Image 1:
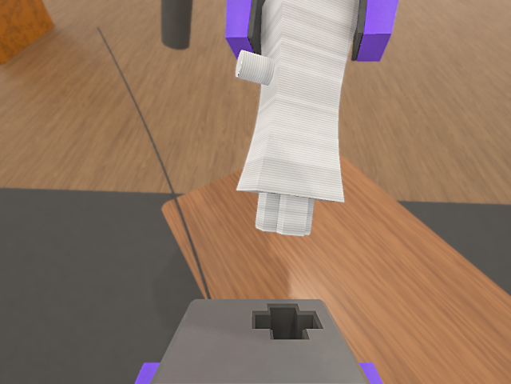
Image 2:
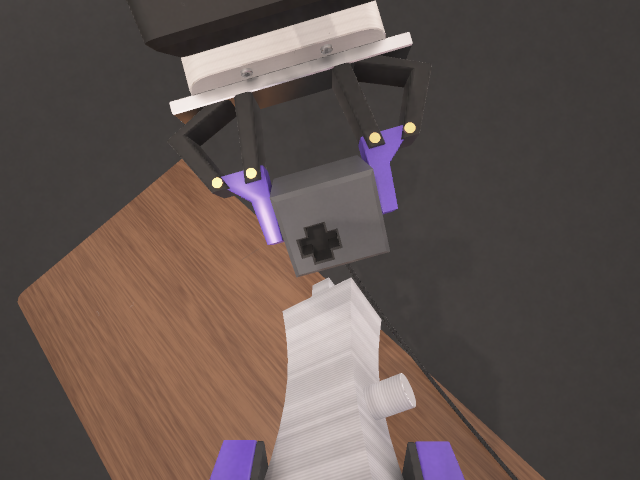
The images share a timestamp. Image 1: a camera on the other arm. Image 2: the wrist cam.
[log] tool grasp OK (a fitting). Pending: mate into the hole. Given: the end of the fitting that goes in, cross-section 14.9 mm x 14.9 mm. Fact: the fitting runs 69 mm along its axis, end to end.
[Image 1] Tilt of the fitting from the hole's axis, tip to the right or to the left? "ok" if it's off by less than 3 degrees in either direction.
left
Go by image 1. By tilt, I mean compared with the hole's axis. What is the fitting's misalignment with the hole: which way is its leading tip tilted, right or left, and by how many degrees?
Left, 6 degrees
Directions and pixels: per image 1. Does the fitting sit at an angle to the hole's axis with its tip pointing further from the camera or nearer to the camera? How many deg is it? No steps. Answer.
nearer, 6 degrees
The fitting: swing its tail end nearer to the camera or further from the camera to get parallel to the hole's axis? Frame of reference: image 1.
nearer
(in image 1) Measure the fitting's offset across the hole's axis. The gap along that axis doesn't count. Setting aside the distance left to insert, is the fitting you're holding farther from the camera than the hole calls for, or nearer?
Farther
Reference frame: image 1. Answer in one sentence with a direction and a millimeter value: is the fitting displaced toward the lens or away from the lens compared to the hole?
It is displaced 12 mm away from the lens.
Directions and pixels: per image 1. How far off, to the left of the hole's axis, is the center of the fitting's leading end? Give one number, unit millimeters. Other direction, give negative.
1
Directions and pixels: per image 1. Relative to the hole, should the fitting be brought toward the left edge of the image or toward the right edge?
It should be brought toward the right edge.
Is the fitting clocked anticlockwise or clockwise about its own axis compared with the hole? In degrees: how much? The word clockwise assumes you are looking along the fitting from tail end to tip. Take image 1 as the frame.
anticlockwise, 18 degrees
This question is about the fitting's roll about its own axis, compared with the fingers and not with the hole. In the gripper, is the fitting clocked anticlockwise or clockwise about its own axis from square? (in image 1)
anticlockwise
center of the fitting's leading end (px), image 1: [282, 231]
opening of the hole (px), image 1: [285, 319]
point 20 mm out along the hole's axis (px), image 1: [285, 240]
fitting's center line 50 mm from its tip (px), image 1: [301, 66]
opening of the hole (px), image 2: [319, 243]
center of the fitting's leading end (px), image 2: [331, 295]
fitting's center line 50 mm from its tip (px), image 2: [335, 436]
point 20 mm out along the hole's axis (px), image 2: [324, 267]
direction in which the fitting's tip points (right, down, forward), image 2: [0.02, -0.48, 0.88]
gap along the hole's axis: 20 mm
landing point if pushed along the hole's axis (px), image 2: [326, 268]
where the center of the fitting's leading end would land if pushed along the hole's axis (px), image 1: [282, 298]
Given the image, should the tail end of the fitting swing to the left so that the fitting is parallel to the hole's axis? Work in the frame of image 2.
no
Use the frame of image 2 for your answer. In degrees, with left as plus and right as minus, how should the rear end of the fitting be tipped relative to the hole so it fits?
-7°
